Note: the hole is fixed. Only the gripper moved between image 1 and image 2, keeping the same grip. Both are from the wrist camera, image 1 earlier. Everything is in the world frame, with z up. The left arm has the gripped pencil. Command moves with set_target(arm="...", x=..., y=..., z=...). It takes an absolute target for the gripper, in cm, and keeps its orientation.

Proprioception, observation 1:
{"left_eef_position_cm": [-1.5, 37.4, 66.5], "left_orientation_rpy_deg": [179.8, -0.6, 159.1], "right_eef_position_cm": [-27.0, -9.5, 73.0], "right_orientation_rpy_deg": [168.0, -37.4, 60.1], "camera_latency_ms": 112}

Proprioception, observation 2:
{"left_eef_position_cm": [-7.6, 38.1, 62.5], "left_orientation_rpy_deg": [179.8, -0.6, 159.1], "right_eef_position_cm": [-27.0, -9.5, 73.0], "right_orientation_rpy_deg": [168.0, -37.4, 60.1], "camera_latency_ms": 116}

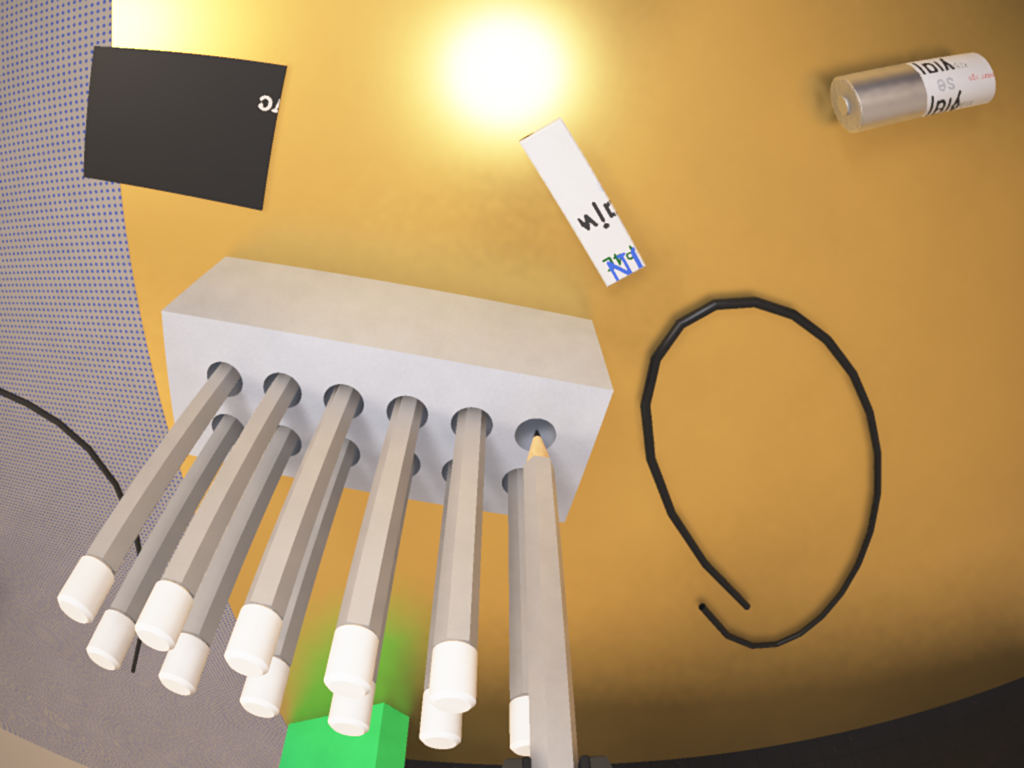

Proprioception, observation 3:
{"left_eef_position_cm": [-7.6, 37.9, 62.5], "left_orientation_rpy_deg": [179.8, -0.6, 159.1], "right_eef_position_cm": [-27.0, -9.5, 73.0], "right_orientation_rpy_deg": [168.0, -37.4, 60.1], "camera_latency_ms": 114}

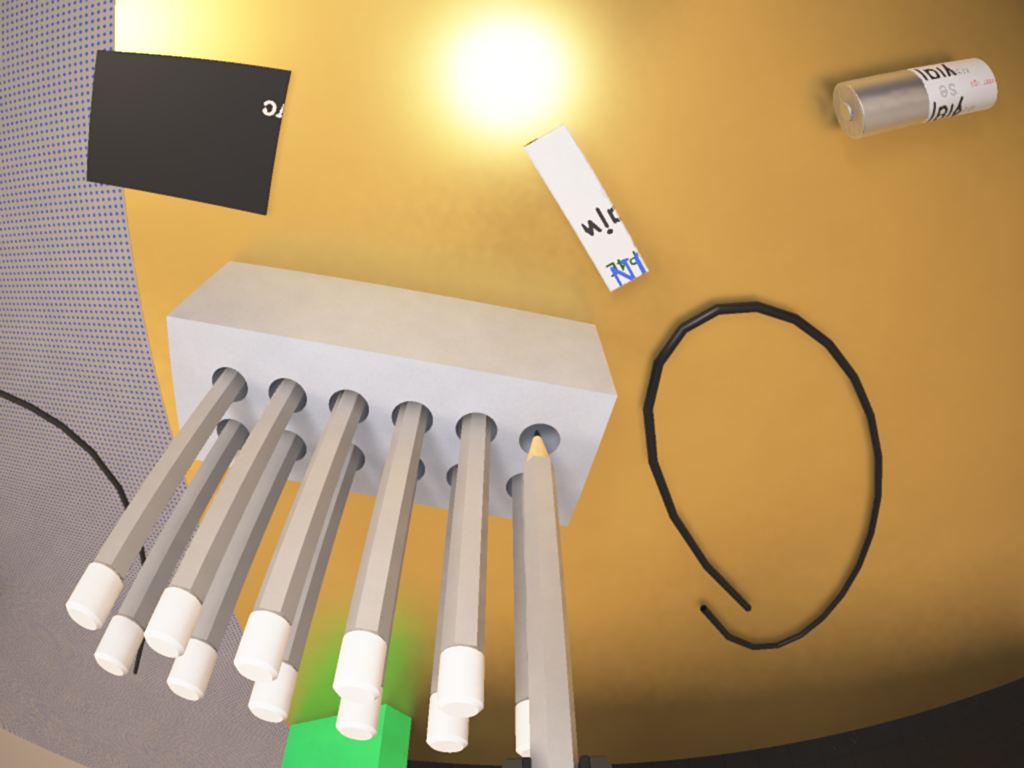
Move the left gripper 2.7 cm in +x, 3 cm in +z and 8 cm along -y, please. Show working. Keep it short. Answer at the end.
Now at [-7.6, 37.9, 62.5]
Move by [2.7, -8.0, 3.0]
x: -7.6 + 2.7 = -4.9
y: 37.9 - 8.0 = 29.9
z: 62.5 + 3.0 = 65.5
Answer: set_target(arm="left", x=-4.9, y=29.9, z=65.5)
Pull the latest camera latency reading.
114 ms
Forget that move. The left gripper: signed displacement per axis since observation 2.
[0.0, -0.2, 0.0]
